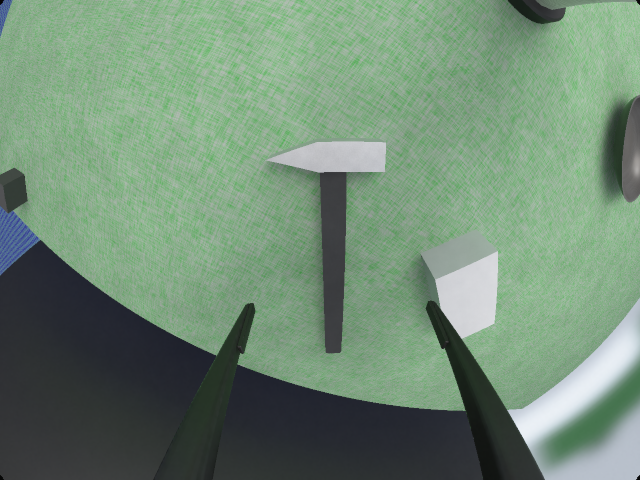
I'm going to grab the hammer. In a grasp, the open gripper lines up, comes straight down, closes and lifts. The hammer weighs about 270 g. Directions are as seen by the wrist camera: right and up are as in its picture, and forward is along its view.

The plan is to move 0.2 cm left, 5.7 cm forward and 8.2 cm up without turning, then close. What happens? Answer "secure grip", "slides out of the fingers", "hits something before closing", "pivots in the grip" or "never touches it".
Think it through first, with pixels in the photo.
Open fingertips: (272, 177) and (393, 178)
Their height above the table: 1.0 cm
Way in: clear.
The fingers overlap it by 0.6 cm from their tips.
Width at the pads: 1.8 cm
Once gripped, the pads press on it head-on.
Weight: about 270 g
Center of mass: (336, 177), 0.2 cm horizontally from the middle of where it's gripped
The pads can hold that.
Answer: secure grip
